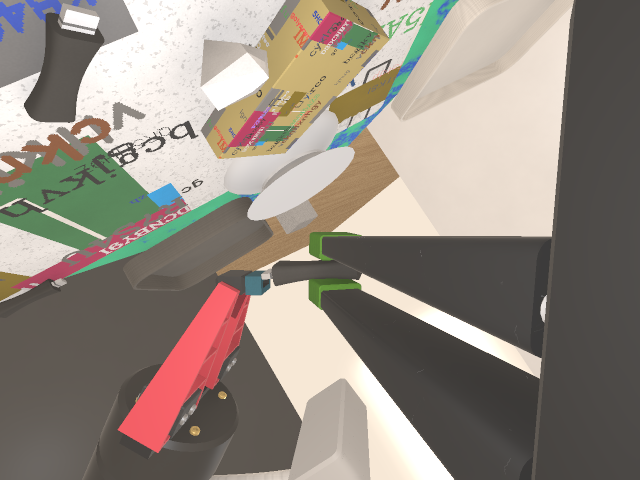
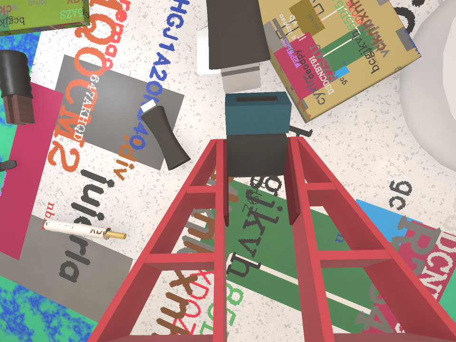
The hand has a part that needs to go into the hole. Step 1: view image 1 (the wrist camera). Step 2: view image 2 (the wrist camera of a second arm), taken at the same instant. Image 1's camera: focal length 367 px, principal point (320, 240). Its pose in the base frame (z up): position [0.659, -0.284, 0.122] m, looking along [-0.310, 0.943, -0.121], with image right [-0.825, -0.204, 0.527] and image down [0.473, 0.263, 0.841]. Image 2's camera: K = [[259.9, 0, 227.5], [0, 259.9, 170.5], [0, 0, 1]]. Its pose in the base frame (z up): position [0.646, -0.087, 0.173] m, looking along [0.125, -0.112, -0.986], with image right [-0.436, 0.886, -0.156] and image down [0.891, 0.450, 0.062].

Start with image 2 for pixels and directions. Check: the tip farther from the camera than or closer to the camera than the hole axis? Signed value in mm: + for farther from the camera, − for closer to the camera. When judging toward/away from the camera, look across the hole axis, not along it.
4.7

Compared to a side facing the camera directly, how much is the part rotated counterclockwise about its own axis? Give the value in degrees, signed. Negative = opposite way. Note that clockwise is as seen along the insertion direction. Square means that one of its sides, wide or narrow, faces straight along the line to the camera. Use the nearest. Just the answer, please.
5

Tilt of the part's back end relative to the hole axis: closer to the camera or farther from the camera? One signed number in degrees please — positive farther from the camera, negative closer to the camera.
6

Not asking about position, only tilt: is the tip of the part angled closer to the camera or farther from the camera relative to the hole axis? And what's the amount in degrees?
Closer, 6°

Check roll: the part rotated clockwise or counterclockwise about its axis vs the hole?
Counterclockwise

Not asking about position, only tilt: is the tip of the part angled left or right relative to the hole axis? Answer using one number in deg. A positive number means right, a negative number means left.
7

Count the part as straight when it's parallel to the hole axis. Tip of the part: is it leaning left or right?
Right.

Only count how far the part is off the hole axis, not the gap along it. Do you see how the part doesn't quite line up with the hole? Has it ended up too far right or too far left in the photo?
It's ended up too far left.
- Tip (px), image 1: (265, 274)
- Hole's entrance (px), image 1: (266, 282)
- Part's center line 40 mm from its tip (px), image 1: (343, 267)
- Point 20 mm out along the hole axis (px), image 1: (304, 282)
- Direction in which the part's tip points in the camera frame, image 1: [-0.96, 0.10, 0.26]
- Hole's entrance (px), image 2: (256, 98)
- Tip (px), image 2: (242, 89)
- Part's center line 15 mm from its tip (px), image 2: (235, 29)
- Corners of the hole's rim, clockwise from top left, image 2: (237, 97), (275, 95), (277, 99), (237, 101)
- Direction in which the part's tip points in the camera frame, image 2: [0.15, 0.86, 0.49]
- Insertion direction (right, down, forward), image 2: [0.04, 0.81, 0.59]
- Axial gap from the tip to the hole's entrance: 0.8 mm
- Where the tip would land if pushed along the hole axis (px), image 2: (242, 92)
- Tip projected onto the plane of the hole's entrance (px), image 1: (263, 274)

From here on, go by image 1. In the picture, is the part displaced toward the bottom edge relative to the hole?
No
